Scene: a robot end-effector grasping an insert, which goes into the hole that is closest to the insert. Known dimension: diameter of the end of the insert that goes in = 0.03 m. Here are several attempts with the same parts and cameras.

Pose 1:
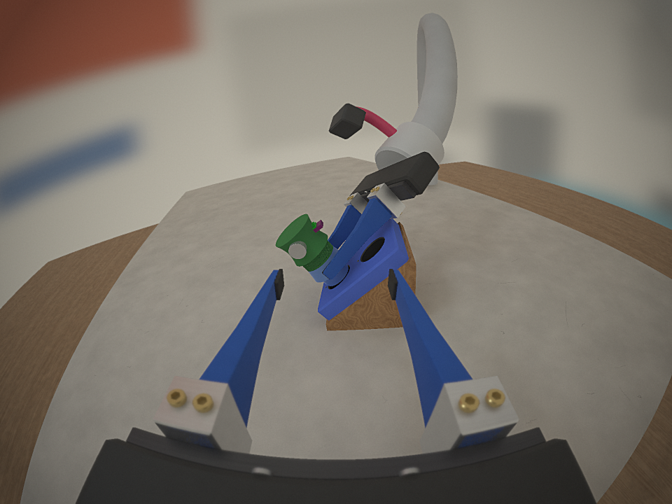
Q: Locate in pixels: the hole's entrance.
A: (338, 277)
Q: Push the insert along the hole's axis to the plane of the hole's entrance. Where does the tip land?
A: (339, 277)
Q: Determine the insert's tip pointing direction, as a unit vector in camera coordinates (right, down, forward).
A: [0.63, 0.65, 0.42]
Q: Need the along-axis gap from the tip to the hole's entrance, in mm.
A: 3.4 mm

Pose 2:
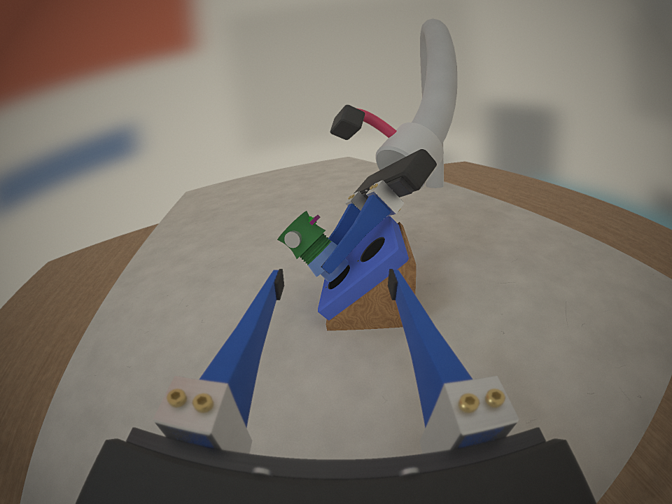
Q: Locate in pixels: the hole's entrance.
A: (338, 277)
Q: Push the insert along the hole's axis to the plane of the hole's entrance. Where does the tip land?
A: (341, 274)
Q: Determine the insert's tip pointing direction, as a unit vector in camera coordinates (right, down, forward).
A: [0.70, 0.71, 0.08]
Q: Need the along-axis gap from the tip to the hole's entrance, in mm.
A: 4.0 mm

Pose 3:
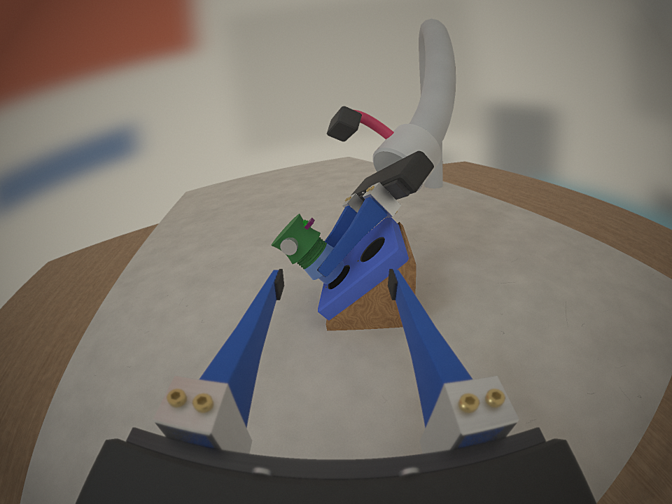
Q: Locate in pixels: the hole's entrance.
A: (338, 277)
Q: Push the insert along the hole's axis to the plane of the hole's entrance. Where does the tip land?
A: (338, 277)
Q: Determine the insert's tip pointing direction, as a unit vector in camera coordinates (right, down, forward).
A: [0.71, 0.65, 0.26]
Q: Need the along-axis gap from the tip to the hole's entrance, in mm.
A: 6.1 mm

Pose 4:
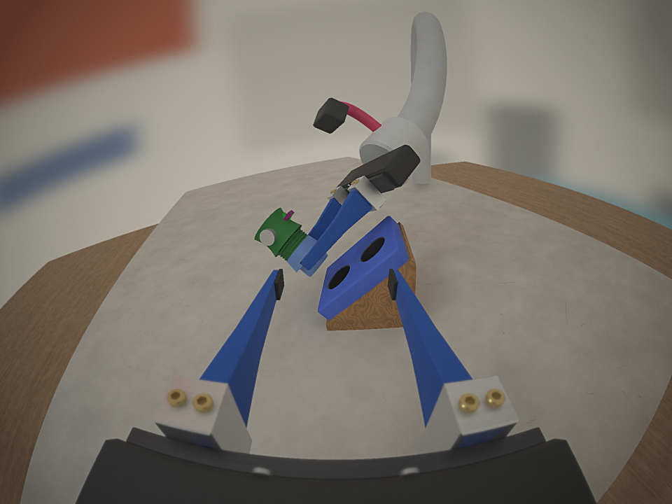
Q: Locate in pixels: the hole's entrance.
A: (338, 277)
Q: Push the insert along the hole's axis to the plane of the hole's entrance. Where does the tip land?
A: (335, 280)
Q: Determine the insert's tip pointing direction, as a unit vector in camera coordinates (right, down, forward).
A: [0.77, 0.63, 0.06]
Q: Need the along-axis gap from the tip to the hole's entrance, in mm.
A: 23.8 mm

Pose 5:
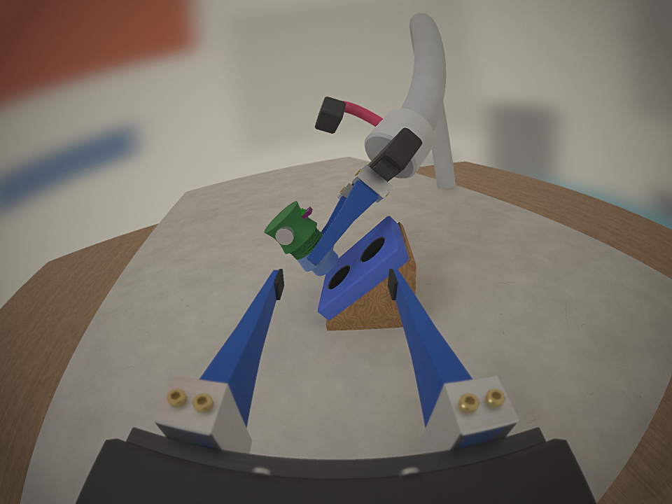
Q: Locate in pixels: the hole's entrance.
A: (338, 277)
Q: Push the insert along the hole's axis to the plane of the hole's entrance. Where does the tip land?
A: (341, 277)
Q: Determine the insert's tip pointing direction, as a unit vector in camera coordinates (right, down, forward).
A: [0.63, 0.68, 0.38]
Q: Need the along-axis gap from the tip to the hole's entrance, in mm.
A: 19.4 mm
